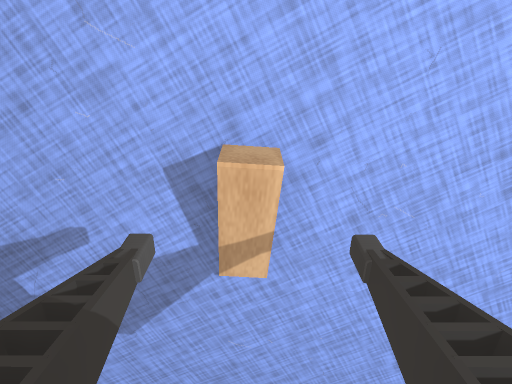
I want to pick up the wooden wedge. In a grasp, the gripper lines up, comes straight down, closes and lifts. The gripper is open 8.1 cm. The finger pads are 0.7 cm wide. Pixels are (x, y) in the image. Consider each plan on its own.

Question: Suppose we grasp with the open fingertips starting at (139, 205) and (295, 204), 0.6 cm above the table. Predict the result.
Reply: It's held firmly, and lifts cleanly.

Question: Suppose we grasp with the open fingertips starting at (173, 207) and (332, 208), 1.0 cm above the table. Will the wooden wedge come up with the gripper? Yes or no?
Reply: Yes

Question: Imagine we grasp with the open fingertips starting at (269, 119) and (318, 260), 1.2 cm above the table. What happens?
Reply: It slips out as the fingers close.

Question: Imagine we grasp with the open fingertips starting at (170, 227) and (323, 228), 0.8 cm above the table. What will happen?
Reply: It's held firmly, and lifts cleanly.

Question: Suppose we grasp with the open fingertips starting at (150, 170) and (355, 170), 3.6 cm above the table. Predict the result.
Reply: The fingers miss it, and close on air.

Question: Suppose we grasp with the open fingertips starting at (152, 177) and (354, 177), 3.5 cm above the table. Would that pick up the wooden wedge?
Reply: No
